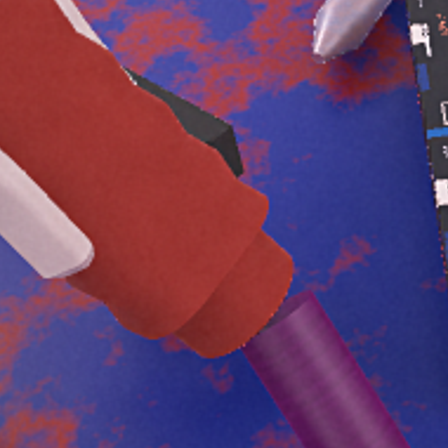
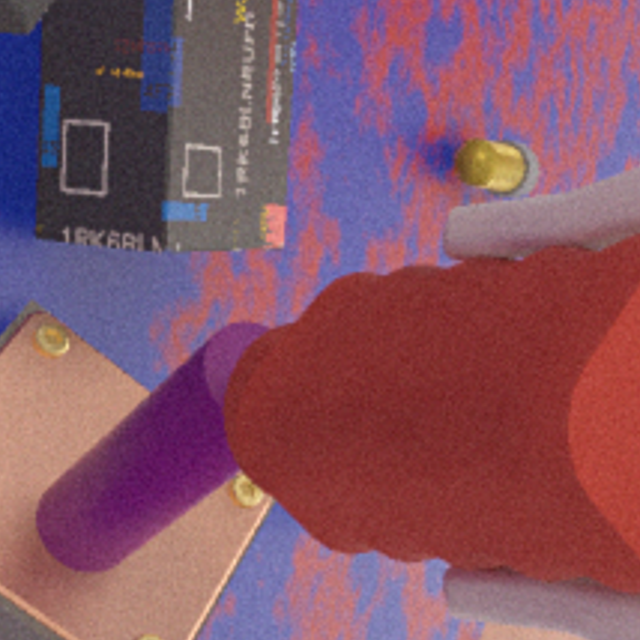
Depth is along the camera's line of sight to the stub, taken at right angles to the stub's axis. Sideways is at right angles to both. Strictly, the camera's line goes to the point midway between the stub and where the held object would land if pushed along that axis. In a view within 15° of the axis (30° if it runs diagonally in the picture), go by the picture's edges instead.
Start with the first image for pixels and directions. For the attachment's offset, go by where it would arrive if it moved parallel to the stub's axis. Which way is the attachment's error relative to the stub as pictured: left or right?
Left

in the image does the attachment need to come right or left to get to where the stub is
right

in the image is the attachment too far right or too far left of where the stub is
too far left

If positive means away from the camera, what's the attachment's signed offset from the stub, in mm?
-7 mm

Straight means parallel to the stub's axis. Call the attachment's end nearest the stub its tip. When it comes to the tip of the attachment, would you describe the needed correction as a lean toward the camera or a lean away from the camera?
Toward

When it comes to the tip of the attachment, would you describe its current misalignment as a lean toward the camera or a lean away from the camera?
Away

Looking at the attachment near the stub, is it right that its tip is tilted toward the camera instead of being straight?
No

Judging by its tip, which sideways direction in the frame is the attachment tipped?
Right

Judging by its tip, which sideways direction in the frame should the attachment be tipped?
Left

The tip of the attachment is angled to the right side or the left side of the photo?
It is angled to the right side.
